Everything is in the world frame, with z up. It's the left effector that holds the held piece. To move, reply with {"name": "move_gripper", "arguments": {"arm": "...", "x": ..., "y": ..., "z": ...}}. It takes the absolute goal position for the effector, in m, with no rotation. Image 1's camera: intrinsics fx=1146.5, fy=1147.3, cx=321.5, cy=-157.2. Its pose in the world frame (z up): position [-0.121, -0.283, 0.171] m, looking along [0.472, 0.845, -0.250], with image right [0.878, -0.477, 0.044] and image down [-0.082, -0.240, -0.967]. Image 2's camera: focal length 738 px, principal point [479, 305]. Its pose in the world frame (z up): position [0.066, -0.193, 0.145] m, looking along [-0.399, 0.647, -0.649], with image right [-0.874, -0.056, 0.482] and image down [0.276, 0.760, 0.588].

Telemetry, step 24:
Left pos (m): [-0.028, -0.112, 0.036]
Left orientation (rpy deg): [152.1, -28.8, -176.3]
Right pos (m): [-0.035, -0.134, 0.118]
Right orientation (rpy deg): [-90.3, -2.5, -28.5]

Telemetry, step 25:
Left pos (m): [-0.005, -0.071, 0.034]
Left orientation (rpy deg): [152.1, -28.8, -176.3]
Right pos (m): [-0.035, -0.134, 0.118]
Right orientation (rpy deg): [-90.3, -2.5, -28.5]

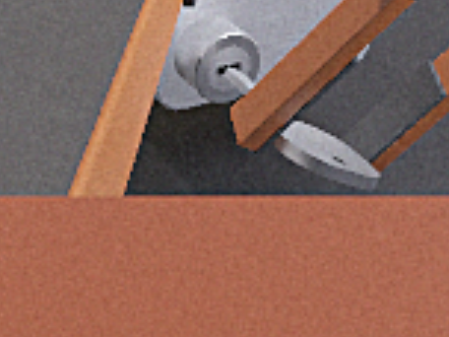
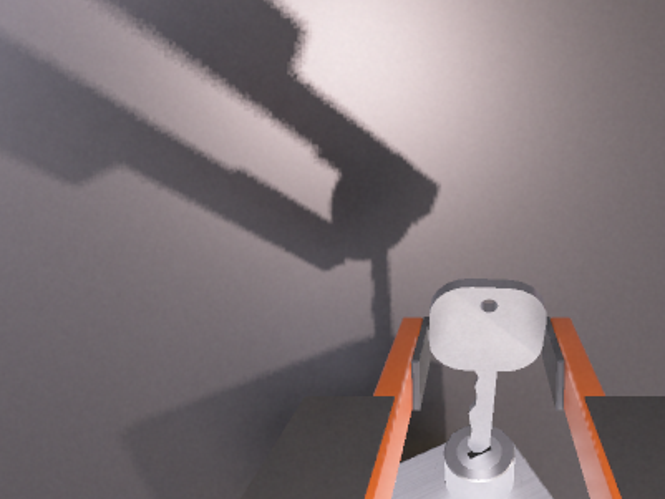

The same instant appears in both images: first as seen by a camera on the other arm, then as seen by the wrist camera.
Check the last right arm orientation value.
[-90.3, -2.5, -28.5]
